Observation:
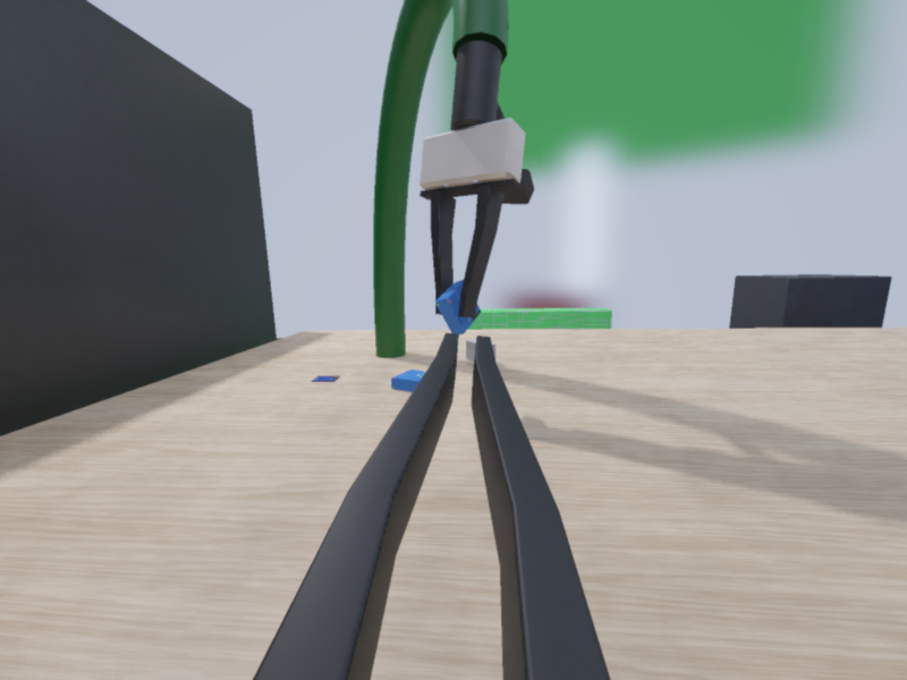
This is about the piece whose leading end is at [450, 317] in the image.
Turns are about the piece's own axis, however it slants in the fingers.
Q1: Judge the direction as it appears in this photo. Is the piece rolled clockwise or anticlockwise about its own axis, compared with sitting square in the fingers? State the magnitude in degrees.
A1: Anticlockwise, 15 deg
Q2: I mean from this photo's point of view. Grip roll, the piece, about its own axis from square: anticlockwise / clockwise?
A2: Anticlockwise
